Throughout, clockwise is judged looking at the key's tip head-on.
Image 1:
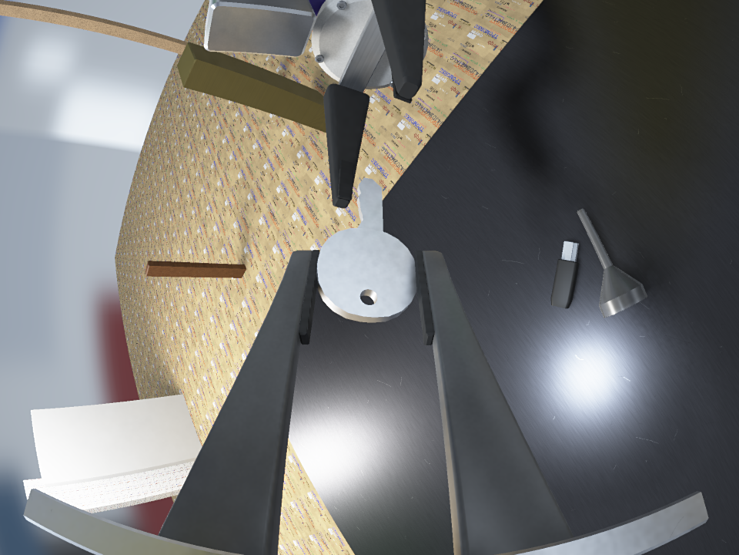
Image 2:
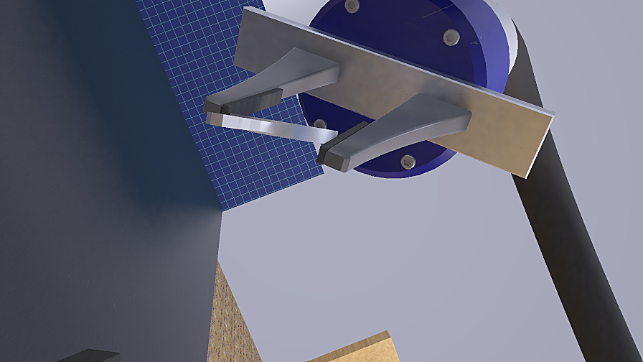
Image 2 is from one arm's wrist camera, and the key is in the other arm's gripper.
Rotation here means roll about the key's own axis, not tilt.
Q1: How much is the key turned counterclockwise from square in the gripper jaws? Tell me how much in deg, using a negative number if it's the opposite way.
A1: +11.9
